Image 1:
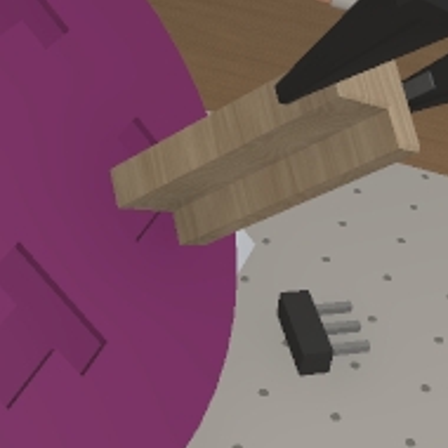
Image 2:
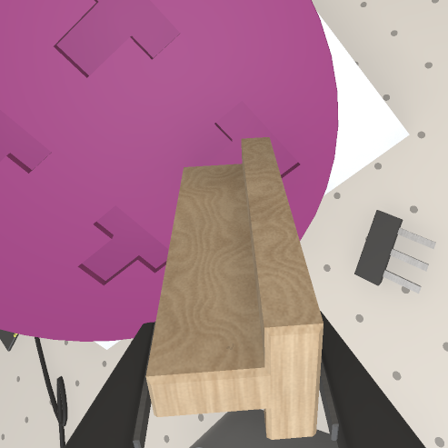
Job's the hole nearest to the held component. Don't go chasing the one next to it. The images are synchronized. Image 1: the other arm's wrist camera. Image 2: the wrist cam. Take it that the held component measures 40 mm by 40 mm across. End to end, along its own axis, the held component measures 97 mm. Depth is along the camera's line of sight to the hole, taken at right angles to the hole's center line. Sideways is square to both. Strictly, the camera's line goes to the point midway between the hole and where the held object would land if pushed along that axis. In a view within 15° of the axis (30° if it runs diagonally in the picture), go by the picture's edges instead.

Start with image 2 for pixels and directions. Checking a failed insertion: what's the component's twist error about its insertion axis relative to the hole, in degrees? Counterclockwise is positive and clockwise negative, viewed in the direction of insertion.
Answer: -38°

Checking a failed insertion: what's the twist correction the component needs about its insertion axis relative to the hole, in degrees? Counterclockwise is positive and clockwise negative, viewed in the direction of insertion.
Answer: 38°

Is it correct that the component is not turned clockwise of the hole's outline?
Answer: No

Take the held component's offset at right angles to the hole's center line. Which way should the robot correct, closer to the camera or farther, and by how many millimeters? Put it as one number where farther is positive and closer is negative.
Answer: -4.2 mm

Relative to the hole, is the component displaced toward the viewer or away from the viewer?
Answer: Away from the viewer

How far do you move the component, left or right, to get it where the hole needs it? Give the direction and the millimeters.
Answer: 4.8 mm right
